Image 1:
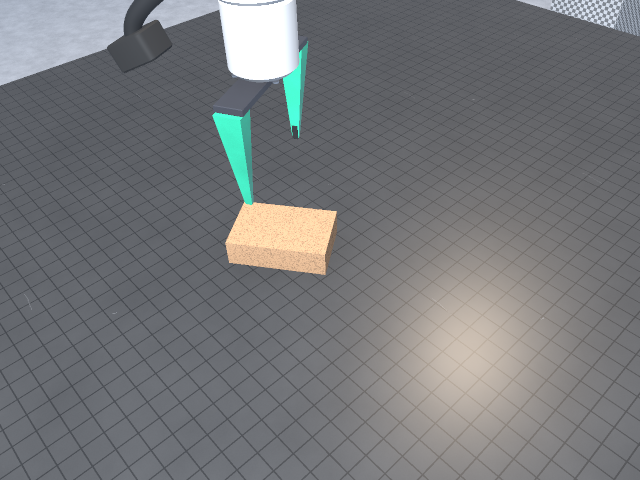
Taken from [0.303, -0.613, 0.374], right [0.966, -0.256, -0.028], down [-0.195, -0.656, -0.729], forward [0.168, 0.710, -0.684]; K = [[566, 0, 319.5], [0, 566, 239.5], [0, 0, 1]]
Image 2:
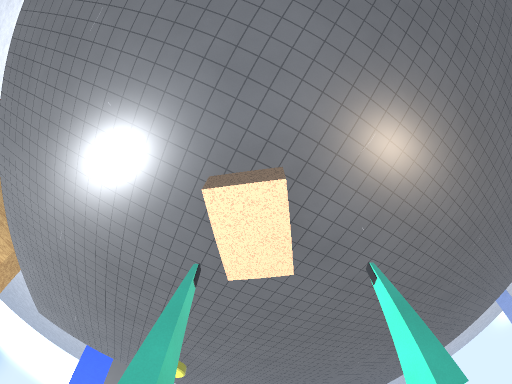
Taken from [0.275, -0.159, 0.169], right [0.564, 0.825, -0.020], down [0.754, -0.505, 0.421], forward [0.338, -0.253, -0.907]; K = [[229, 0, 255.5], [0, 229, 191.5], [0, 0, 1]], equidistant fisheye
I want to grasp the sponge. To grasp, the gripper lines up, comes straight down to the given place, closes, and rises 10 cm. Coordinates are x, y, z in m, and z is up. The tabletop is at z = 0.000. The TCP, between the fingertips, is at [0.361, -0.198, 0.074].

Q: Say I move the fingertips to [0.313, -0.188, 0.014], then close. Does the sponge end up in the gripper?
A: No
